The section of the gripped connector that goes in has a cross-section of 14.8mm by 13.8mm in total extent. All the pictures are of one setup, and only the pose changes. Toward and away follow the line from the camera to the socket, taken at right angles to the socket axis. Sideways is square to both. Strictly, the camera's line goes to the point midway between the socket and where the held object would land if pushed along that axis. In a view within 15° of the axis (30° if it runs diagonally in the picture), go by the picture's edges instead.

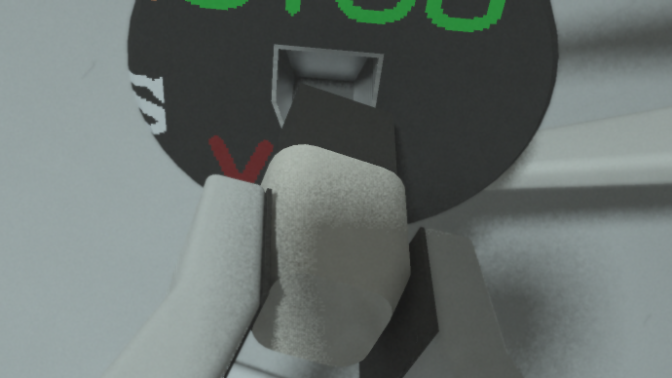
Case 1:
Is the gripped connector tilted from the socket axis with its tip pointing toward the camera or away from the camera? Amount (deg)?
5 degrees away
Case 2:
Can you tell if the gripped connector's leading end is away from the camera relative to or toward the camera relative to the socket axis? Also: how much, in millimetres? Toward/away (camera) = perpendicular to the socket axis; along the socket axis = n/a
2.5 mm away
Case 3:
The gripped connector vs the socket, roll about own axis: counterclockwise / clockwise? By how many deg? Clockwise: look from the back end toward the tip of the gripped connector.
16 degrees clockwise
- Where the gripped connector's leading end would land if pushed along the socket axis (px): [330, 110]
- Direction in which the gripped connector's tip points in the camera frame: [0.05, -0.69, 0.72]

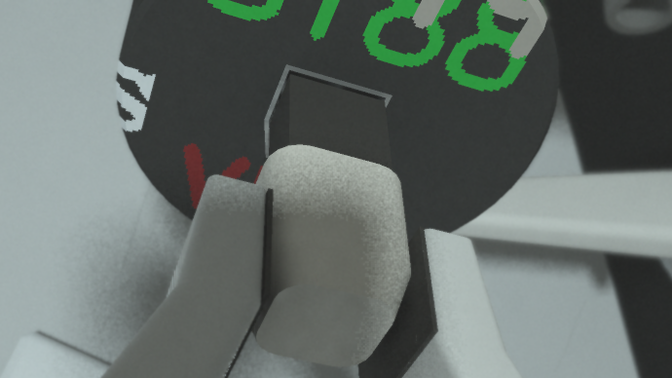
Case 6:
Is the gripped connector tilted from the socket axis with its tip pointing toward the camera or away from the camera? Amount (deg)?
0 degrees
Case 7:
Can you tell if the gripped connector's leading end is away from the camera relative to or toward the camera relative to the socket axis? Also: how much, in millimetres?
0.0 mm
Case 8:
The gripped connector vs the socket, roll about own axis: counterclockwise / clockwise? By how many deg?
0 degrees
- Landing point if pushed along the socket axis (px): [319, 125]
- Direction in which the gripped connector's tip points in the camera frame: [0.00, -0.75, 0.67]

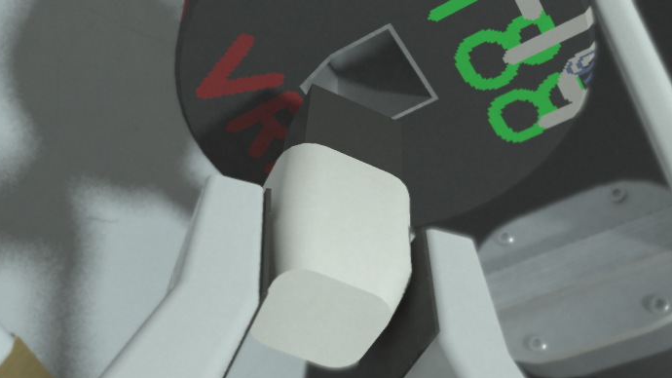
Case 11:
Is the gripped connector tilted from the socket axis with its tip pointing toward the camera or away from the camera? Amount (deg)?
7 degrees away
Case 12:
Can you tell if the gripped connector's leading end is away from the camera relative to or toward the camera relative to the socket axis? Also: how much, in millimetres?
2.6 mm away
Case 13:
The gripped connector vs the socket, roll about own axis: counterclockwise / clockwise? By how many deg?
33 degrees counterclockwise
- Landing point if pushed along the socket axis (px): [333, 103]
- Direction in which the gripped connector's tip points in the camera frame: [0.08, -0.67, 0.74]

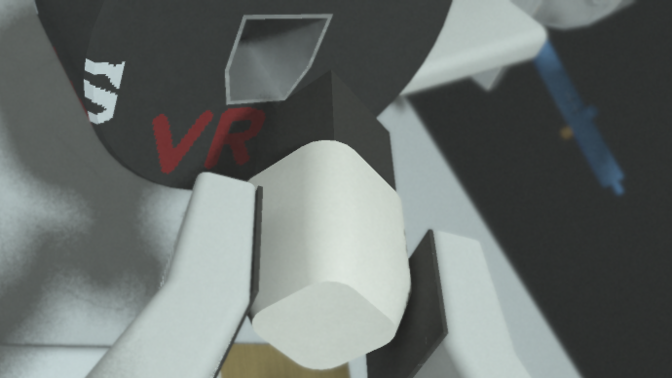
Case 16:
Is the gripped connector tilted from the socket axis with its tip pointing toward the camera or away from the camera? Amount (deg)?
21 degrees away
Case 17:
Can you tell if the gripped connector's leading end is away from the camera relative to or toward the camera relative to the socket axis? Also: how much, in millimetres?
0.1 mm toward
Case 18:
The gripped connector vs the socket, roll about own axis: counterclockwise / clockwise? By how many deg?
32 degrees clockwise
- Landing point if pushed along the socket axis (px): [272, 59]
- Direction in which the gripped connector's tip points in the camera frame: [0.00, -0.75, 0.67]

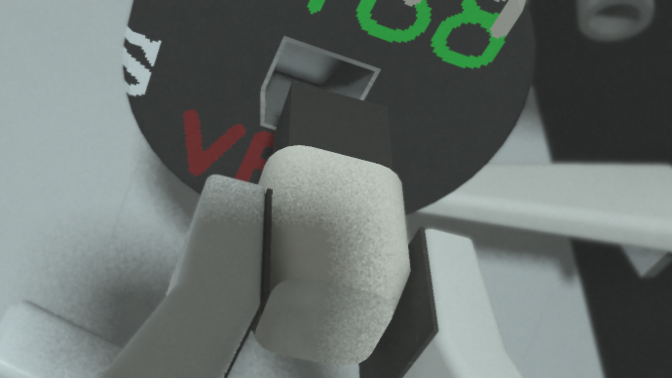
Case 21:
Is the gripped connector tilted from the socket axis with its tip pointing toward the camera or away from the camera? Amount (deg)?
3 degrees away
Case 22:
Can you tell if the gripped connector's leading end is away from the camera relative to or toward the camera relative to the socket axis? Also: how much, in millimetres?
0.8 mm toward
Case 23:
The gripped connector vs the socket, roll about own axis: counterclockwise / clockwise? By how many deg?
5 degrees counterclockwise
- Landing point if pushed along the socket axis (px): [322, 91]
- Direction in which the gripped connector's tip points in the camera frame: [0.02, -0.71, 0.71]

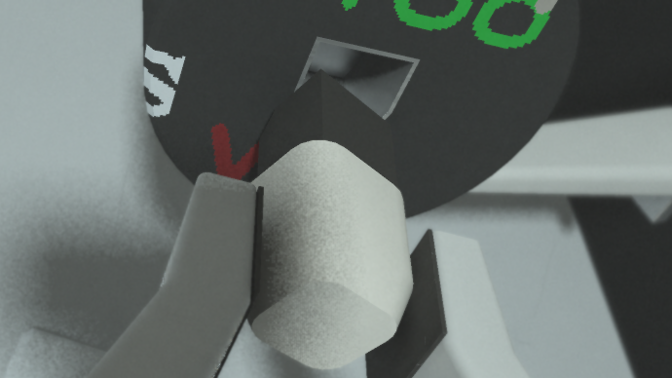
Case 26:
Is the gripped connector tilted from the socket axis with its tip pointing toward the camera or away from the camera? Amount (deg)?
4 degrees away
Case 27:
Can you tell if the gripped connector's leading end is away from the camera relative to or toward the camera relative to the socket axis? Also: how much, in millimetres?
1.5 mm away
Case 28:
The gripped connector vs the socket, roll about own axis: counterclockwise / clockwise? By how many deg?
24 degrees clockwise
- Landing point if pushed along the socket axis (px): [315, 111]
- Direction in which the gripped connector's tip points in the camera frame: [0.00, -0.75, 0.67]

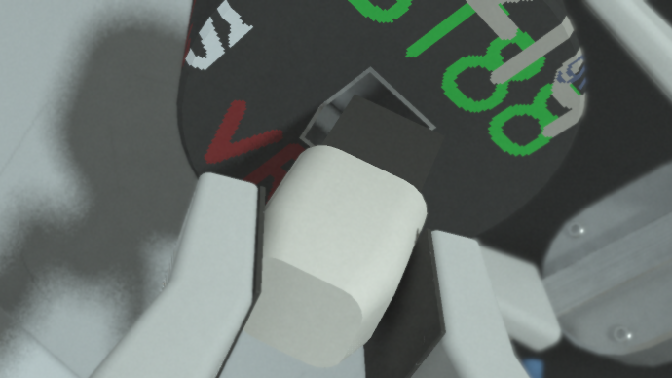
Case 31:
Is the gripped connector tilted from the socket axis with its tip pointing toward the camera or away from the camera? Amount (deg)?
11 degrees away
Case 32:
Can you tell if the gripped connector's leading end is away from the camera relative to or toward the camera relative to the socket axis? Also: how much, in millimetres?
1.9 mm toward
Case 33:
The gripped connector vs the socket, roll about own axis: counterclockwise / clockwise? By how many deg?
30 degrees counterclockwise
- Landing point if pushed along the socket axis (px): [377, 116]
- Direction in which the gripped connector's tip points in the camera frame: [0.34, -0.60, 0.72]
